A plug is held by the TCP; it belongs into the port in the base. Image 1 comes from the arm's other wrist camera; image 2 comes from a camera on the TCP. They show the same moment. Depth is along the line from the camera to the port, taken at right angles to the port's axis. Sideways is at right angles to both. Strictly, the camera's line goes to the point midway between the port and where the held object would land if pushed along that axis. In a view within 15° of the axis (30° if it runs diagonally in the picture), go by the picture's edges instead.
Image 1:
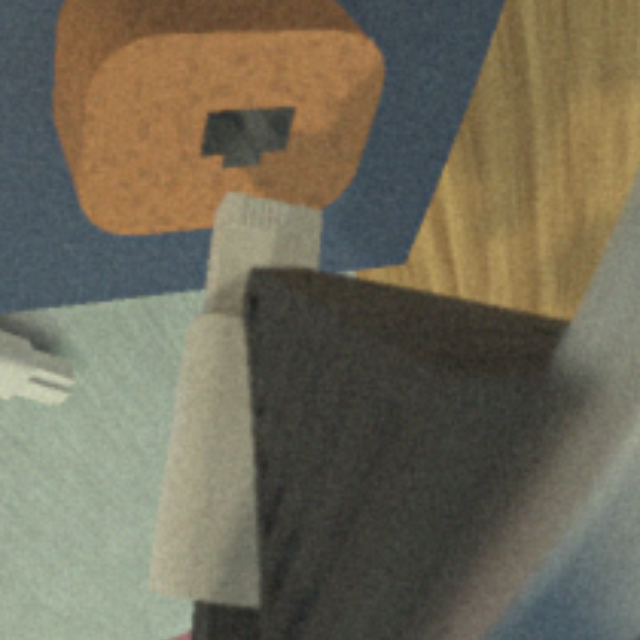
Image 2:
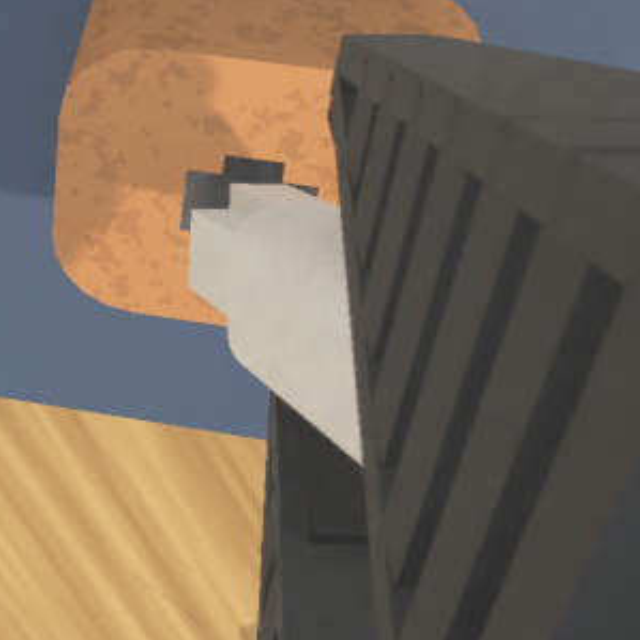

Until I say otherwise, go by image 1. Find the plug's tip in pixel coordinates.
[268, 209]
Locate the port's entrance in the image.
[248, 131]
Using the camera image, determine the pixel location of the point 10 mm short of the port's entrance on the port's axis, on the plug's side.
[277, 181]
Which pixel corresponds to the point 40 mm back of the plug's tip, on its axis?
[225, 549]
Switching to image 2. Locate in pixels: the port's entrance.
[247, 209]
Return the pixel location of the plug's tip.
[254, 247]
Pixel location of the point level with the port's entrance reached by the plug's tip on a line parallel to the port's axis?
[259, 176]
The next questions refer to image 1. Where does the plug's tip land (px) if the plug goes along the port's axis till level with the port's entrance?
[238, 156]
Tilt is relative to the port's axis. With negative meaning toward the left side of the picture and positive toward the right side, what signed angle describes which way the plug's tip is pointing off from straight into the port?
+31°
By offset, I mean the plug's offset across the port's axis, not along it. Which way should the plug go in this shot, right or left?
It should go right.
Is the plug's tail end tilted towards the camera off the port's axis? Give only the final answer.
No
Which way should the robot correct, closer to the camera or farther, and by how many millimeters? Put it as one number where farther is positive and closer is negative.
-2.9 mm
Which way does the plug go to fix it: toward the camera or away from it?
Toward the camera, 2.9 mm.
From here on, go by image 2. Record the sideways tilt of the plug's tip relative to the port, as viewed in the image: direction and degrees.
Left, 20°
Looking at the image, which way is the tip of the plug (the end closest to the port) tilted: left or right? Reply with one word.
left
